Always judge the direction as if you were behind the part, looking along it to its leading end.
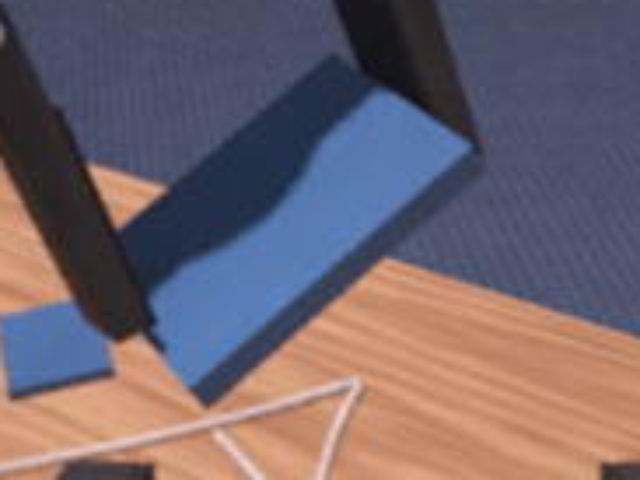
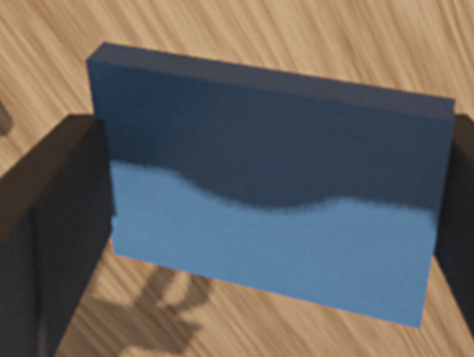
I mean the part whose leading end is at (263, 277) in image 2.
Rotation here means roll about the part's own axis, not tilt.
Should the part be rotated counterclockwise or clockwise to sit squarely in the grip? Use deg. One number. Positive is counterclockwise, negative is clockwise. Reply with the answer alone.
16.2
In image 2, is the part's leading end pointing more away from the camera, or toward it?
Away
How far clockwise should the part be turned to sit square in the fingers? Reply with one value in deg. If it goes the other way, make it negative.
-16.2
